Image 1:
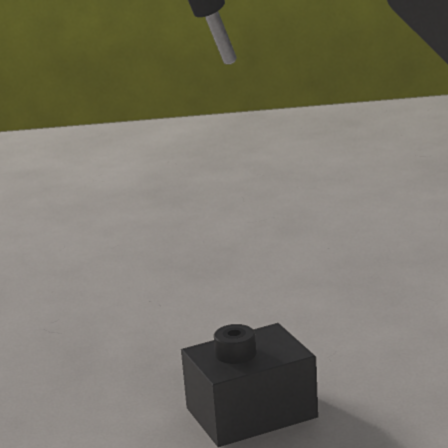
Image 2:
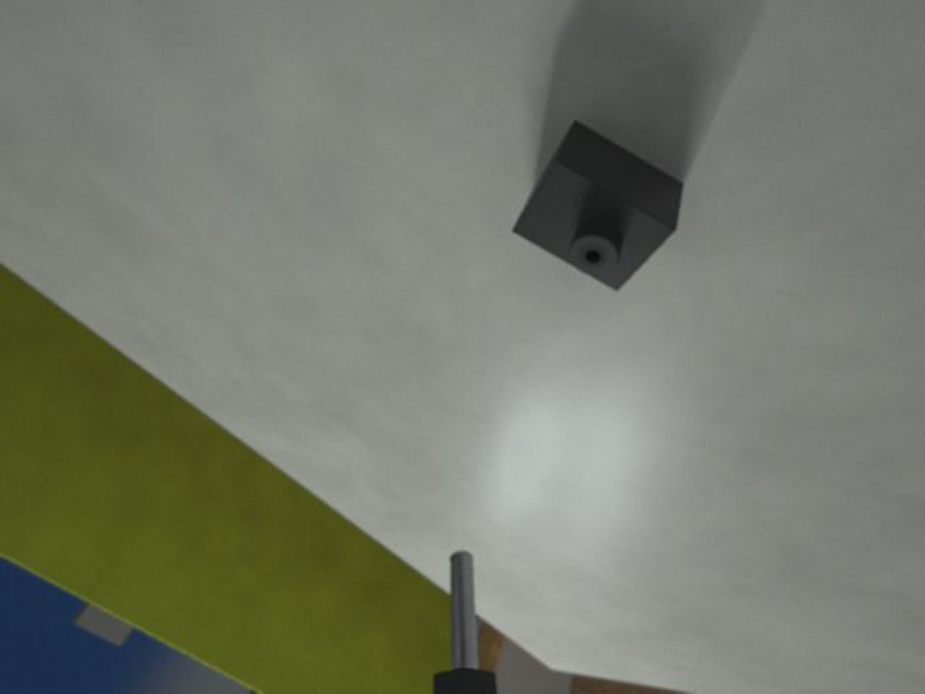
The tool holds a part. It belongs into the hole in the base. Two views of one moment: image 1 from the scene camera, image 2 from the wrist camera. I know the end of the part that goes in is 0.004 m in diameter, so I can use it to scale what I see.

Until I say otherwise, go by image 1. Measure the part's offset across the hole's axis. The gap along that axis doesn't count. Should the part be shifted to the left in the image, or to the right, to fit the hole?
It should be shifted to the left.

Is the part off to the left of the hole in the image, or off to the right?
It's off to the right.

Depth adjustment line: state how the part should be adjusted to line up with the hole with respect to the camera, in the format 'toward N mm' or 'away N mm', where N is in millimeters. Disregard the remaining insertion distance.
toward 4 mm

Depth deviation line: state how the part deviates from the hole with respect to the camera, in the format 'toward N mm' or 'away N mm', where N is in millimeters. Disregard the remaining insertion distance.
away 4 mm

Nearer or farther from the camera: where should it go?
nearer

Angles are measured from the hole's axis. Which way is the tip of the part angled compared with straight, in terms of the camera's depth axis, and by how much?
Away from the camera, 13.9°

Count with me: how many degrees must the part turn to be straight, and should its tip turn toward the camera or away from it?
13.9 degrees, toward the camera.

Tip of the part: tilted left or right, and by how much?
Right by 16.6°
